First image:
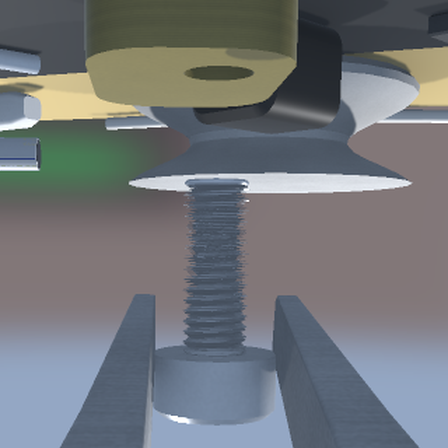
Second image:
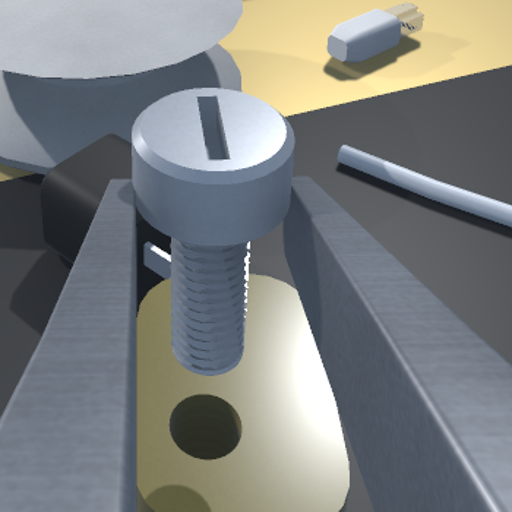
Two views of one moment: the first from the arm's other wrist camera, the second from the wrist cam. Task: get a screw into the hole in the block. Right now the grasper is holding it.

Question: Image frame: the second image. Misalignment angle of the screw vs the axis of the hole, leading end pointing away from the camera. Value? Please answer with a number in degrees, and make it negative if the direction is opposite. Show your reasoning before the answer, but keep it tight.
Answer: Leading end at (207, 347)
30 mm back along its center line: (210, 197)
If it were straight, that would be at (211, 198)
The difference has a component of 0.2 px further from the camera
At about 4.43 px/mm, that's 0.2 / 4.43 = 0.0 mm
Its rear end leans asin(0.0 / 30) = 0° that way
Answer: 0

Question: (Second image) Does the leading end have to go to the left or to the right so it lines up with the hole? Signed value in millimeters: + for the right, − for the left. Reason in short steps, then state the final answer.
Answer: Leading end at (207, 347), hole at (205, 425)
Gap along the axis ≈ 18.4 mm
Pushed straight in, it lands at (205, 425)
Its miss has a component of 0.0 px to the left
Scale that way ≈ 5.89 px/mm
Offset = 0.0 / 5.89 = 0.0 mm
Answer: 0.0
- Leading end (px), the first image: (217, 180)
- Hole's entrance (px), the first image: (218, 73)
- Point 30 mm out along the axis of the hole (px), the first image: (215, 245)
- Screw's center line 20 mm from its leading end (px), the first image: (215, 292)
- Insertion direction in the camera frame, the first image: [0.01, -0.99, -0.14]
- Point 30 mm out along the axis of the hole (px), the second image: (209, 293)
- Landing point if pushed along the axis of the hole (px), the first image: (218, 73)
